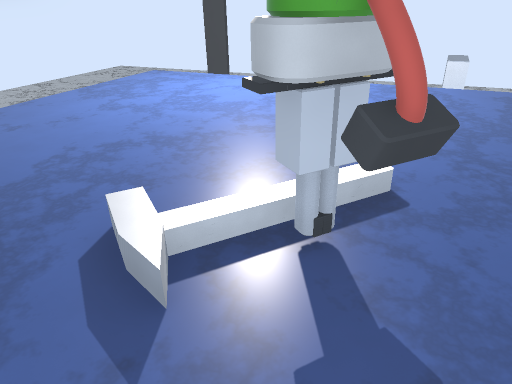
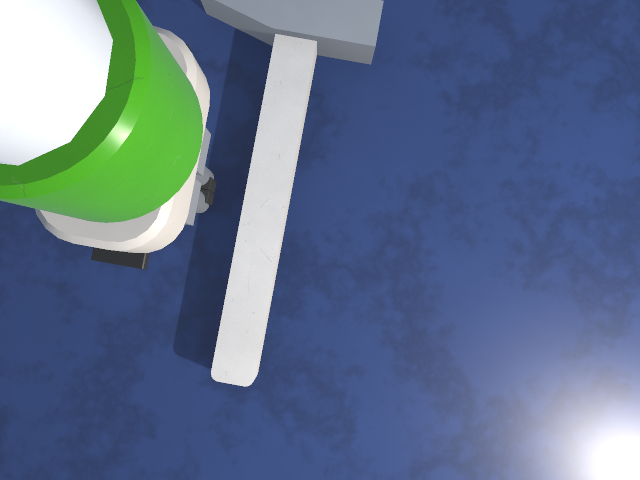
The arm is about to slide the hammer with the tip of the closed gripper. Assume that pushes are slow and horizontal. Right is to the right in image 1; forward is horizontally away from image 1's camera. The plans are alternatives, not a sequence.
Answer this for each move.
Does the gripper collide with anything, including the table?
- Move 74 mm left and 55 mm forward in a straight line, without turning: Yes
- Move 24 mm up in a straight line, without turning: No
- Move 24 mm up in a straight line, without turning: No
